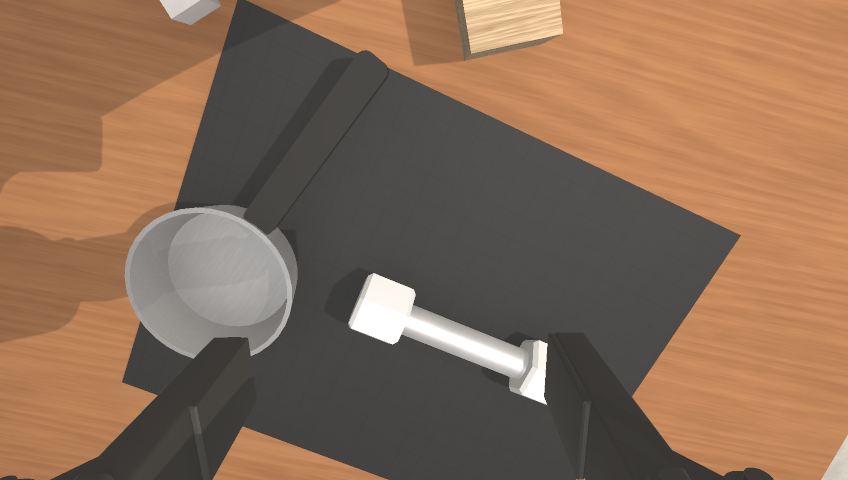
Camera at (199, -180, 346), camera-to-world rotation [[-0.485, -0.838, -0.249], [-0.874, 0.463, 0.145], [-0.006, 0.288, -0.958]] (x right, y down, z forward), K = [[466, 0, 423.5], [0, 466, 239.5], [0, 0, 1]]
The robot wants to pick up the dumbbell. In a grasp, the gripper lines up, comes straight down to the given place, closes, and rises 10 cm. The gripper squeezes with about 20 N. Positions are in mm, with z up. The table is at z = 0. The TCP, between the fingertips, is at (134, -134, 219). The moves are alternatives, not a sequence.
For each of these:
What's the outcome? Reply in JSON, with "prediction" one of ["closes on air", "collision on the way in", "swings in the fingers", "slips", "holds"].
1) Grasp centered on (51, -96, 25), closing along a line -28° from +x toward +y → {"prediction": "slips"}
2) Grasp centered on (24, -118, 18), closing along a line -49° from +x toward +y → {"prediction": "holds"}
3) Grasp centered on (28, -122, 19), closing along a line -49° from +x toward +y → {"prediction": "holds"}
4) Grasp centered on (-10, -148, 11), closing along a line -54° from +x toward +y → {"prediction": "swings in the fingers"}
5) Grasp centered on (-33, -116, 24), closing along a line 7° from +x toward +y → {"prediction": "collision on the way in"}
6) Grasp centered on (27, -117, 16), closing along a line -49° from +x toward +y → {"prediction": "holds"}
